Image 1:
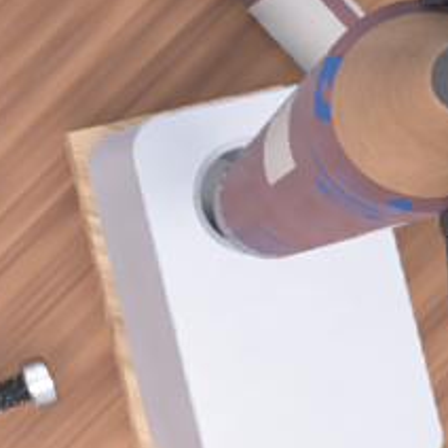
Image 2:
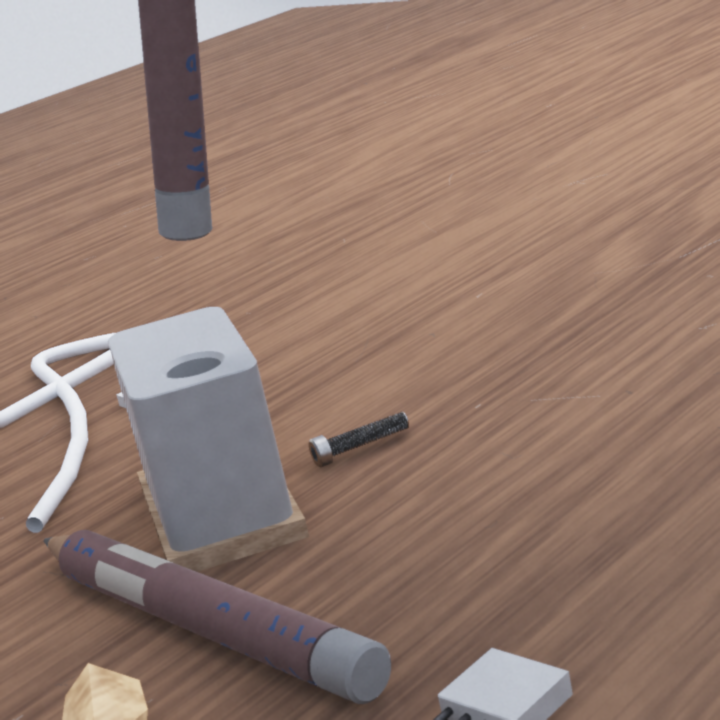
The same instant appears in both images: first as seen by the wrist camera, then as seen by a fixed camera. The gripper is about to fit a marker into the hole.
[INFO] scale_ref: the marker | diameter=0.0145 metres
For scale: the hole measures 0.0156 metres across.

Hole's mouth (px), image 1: (252, 195)
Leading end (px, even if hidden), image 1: (269, 205)
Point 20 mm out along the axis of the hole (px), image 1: (287, 191)
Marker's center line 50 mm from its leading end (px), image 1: (311, 178)
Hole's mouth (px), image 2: (192, 364)
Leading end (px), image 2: (185, 233)
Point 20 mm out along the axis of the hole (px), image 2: (175, 297)
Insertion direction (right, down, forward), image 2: [0.20, 0.91, 0.36]
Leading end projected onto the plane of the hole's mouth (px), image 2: (216, 356)
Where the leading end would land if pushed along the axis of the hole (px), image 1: (208, 210)

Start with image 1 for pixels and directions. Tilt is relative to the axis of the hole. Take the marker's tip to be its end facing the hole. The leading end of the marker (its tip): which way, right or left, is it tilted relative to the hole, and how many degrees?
Right, 9°

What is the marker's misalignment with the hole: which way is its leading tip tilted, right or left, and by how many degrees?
Right, 9 degrees

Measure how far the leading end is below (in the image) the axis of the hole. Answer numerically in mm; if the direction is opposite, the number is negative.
2

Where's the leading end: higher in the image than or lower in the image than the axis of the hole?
Lower

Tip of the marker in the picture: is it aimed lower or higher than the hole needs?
lower

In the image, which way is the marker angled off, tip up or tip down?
Tip down

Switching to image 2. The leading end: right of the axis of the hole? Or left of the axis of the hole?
Right

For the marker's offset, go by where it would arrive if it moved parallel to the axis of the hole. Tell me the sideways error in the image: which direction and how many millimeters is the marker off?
Right, 7 mm

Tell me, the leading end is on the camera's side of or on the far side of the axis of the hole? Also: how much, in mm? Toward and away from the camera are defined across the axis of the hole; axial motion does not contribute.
Far side, 1 mm

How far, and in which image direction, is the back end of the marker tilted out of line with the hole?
9° to the right

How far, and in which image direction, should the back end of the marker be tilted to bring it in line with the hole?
9° to the left
